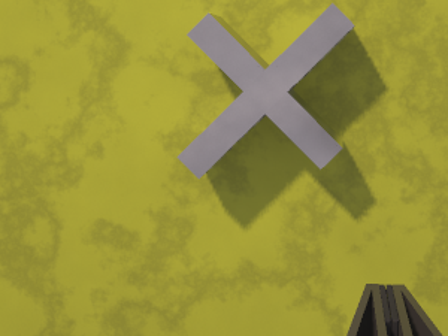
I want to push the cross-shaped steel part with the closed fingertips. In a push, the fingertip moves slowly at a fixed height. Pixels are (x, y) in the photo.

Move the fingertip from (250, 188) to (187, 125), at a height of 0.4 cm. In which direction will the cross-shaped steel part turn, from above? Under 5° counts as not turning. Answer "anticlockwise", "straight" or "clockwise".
clockwise
